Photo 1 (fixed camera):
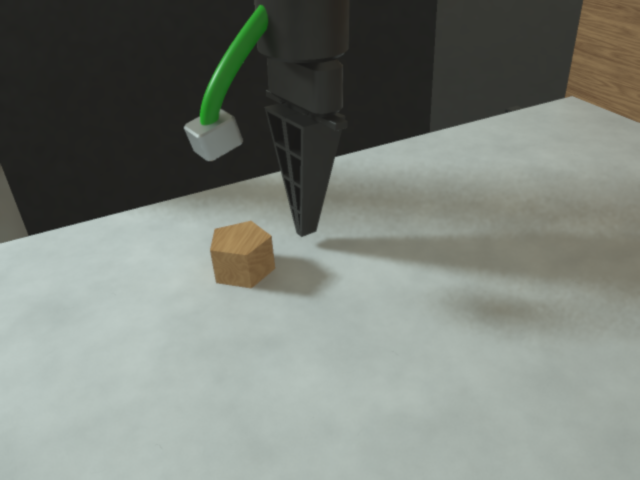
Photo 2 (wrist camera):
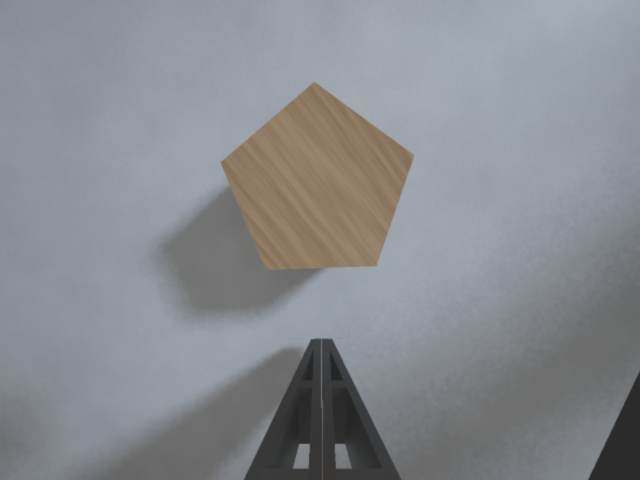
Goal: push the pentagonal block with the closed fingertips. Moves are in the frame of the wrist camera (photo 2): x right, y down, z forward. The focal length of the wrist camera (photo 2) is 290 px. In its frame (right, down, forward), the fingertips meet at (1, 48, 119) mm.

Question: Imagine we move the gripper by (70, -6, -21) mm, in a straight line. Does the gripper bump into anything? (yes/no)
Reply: no

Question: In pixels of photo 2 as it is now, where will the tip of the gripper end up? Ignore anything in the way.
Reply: (529, 365)
